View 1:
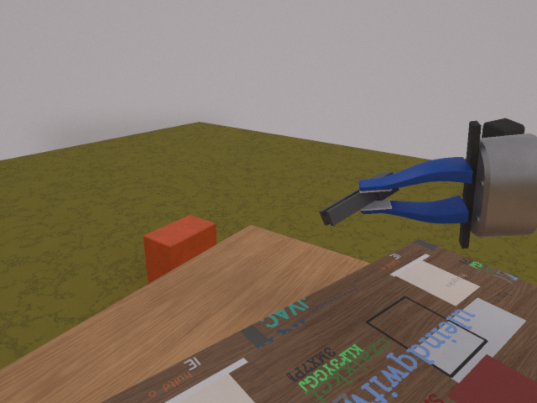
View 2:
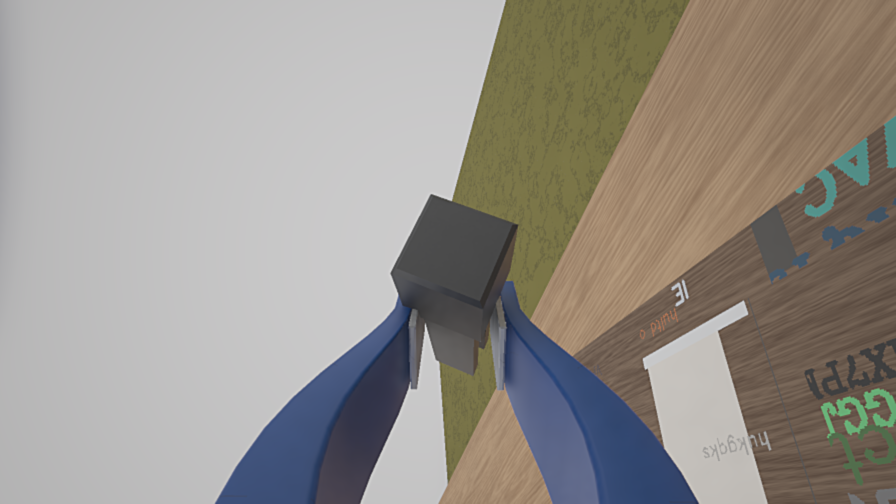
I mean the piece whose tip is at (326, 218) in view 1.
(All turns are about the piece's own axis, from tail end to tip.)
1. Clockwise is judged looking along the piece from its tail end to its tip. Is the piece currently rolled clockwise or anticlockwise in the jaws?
clockwise

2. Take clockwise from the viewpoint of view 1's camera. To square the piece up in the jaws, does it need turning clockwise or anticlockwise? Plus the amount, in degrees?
23 degrees clockwise

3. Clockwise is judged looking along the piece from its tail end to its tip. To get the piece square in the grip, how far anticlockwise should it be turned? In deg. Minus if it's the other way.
23

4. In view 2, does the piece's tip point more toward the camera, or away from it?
away
